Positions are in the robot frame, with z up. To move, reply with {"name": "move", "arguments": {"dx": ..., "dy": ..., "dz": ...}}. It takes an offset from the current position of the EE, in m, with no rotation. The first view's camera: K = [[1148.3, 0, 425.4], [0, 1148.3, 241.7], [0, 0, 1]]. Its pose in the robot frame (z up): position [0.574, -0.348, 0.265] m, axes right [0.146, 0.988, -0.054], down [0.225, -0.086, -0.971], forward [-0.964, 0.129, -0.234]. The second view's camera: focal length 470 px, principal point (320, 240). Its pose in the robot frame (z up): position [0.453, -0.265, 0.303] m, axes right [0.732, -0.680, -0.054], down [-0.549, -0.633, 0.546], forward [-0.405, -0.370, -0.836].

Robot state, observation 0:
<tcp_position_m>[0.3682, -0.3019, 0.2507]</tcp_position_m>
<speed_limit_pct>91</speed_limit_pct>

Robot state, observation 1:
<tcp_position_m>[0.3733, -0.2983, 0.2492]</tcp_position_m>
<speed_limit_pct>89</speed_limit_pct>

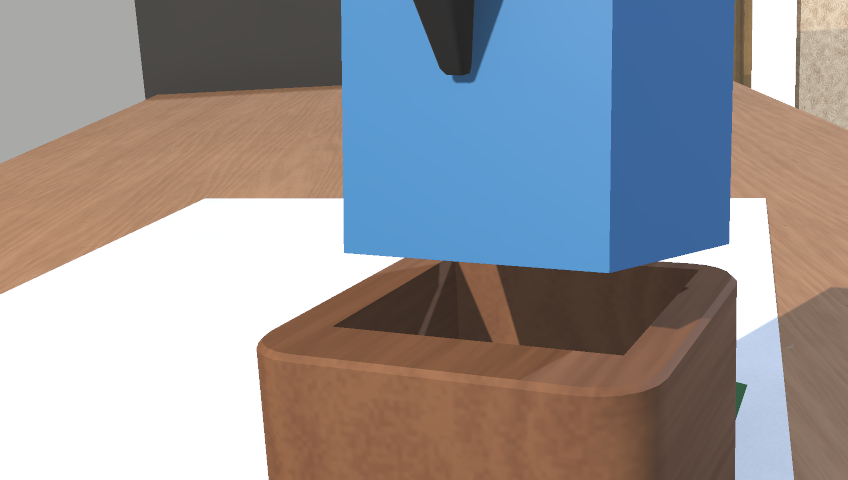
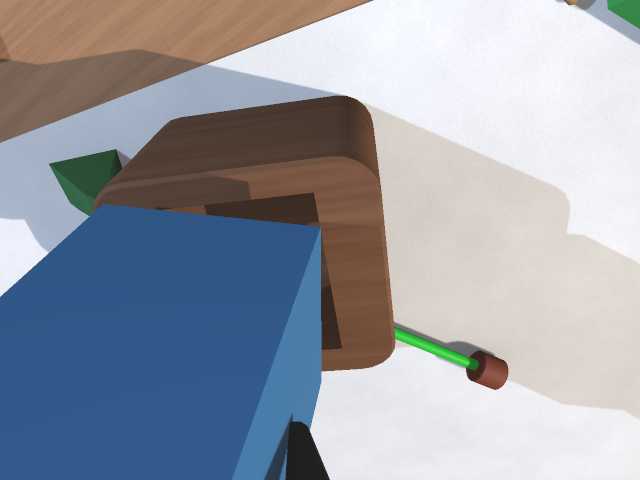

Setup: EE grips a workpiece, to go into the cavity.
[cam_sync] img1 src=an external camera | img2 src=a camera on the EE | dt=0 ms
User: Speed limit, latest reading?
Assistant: 89%

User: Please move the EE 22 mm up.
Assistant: {"name": "move", "arguments": {"dx": 0.0000, "dy": 0.0000, "dz": 0.0220}}

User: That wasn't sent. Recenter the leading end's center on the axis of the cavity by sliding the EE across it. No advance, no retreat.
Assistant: {"name": "move", "arguments": {"dx": -0.0013, "dy": -0.0030, "dz": 0.0000}}
